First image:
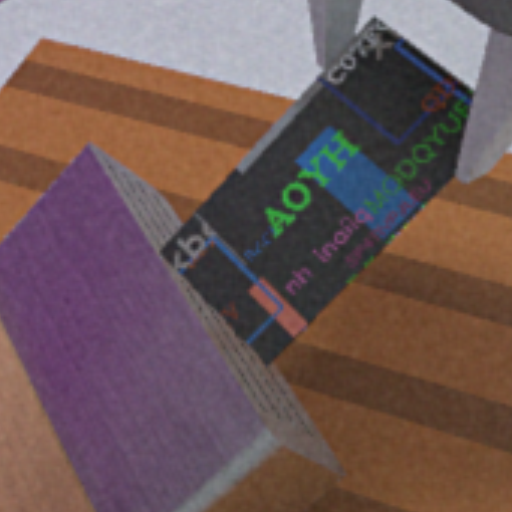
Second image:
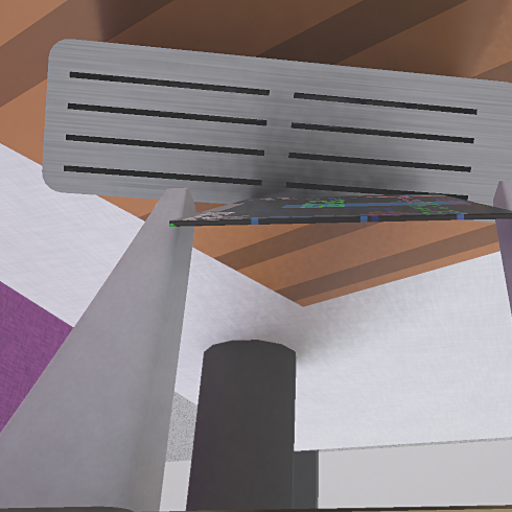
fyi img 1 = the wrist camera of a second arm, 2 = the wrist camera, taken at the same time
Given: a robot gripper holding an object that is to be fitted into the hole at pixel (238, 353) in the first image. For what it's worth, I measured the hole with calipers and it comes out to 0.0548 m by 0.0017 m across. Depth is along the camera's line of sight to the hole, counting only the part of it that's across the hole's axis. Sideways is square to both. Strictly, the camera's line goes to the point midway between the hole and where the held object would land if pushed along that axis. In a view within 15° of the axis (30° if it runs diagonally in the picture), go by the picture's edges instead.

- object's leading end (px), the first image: x=211, y=306
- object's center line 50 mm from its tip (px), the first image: x=340, y=170
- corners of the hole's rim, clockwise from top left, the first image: x=198, y=292, x=201, y=294, x=281, y=419, x=278, y=417
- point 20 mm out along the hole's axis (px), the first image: x=290, y=304
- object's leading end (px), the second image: x=343, y=197
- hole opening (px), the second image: x=381, y=162
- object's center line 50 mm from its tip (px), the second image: x=344, y=207
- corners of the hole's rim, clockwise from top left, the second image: x=291, y=152, x=469, y=166, x=468, y=172, x=290, y=158
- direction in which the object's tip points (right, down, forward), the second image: [0.01, 0.03, 1.00]
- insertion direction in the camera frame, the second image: [-0.12, -0.08, 0.99]
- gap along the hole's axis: 4 mm
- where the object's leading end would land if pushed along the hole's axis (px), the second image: x=342, y=195
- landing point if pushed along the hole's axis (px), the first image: x=202, y=315
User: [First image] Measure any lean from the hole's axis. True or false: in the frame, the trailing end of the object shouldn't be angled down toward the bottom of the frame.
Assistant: False
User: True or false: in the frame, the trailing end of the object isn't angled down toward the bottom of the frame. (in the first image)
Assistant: True
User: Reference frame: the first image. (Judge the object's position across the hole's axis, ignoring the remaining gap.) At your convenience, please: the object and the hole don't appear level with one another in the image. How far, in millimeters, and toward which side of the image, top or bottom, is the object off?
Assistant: Toward the top, 15 mm
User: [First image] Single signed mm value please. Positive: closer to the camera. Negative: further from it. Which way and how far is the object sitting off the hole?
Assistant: 2
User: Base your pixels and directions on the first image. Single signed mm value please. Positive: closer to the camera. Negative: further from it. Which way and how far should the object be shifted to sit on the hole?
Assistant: -2
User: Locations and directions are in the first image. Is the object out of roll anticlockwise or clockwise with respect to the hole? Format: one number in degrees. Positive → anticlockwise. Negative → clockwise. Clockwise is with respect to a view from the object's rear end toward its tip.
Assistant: 6.2
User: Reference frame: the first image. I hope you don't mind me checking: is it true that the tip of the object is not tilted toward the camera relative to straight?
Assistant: No
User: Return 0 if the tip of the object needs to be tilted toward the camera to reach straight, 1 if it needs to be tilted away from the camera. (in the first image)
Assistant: 1
